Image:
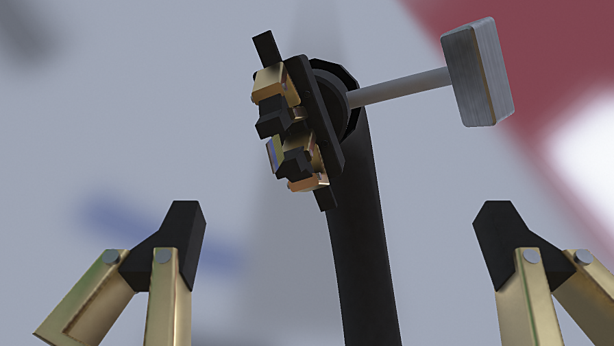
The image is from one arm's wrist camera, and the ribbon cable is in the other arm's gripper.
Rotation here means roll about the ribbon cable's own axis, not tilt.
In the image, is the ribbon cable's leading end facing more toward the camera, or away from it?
Toward

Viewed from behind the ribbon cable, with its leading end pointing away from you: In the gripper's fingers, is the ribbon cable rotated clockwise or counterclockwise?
Counterclockwise

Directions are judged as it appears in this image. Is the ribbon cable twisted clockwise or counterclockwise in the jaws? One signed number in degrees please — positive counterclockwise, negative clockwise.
-9.0

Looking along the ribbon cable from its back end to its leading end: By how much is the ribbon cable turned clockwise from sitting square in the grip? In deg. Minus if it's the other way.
-9.0
